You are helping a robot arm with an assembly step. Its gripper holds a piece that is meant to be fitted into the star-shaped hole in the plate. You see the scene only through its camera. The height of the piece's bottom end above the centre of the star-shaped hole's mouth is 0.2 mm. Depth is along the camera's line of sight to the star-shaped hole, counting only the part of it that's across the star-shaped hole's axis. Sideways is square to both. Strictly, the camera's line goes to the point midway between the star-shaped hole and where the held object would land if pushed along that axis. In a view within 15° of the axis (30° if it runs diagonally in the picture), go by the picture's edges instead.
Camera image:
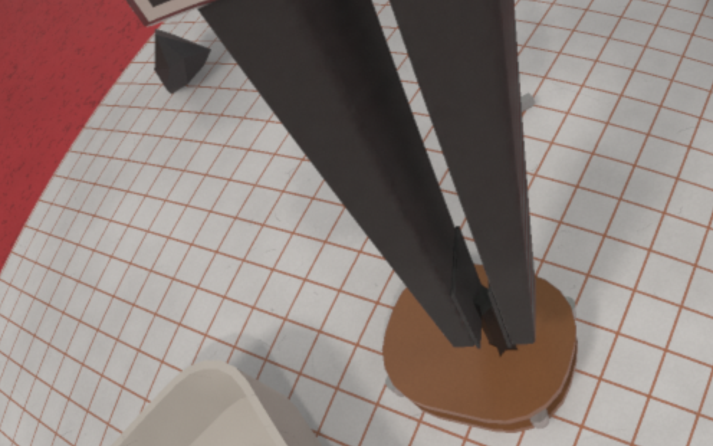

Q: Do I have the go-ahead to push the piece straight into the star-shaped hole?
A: Yes. It's lined up and straight, so slide it straight in.

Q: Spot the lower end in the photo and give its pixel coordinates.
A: (504, 341)

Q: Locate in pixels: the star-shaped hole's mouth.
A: (504, 341)

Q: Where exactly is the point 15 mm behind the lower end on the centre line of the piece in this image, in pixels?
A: (495, 319)

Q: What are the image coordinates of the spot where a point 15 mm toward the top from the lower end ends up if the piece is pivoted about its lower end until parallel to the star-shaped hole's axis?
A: (495, 320)

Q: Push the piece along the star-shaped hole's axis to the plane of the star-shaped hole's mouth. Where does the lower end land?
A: (504, 341)
